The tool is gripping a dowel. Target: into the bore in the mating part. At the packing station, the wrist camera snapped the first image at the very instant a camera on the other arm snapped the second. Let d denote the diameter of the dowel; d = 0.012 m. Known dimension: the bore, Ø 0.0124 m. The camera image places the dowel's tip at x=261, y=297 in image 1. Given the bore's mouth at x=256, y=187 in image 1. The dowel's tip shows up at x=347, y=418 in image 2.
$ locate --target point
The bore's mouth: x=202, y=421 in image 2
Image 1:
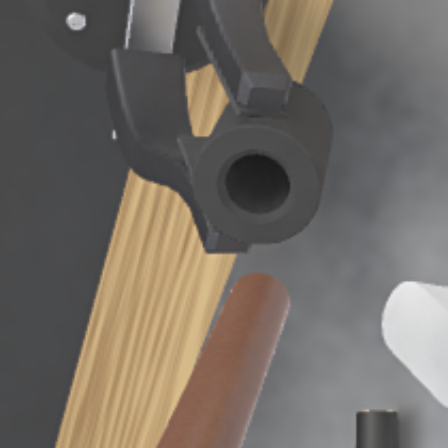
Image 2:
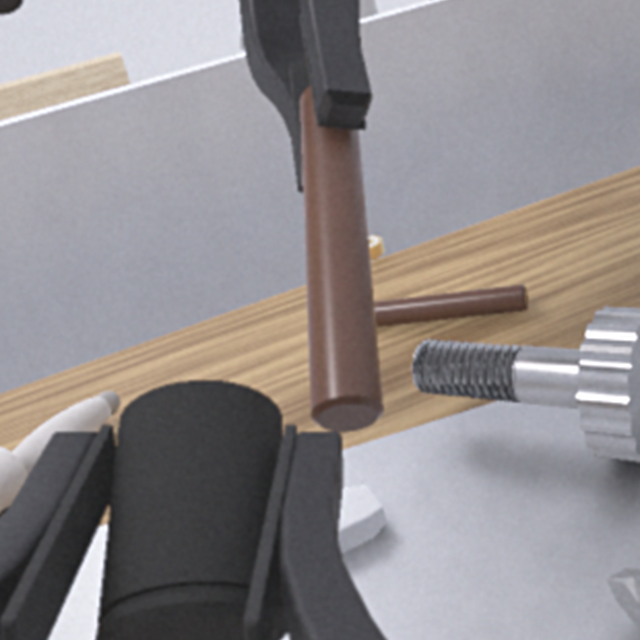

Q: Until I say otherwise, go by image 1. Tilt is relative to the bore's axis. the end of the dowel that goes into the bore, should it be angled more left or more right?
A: left
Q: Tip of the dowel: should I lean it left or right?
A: Left.
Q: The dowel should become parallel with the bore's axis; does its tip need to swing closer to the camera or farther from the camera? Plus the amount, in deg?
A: farther, 1 degree
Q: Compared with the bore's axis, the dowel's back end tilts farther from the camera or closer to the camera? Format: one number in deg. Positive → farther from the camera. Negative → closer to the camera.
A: 1
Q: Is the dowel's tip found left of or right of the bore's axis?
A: right
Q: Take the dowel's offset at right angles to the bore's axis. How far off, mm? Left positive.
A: -7.3 mm
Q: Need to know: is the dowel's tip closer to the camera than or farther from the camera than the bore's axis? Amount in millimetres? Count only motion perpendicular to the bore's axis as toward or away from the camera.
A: farther, 21.9 mm
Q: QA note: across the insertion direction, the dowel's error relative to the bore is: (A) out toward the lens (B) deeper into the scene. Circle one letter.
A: B
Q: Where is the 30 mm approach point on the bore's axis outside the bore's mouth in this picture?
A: x=230, y=258
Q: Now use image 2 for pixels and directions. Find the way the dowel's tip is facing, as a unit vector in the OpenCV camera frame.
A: [0.10, 0.77, -0.63]
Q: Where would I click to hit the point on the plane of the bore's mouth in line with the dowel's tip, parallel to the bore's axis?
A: x=348, y=425
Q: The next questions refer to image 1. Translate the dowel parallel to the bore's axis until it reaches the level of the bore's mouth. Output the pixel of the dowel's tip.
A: x=262, y=293
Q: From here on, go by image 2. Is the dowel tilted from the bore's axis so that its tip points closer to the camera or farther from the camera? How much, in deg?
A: farther, 4 degrees
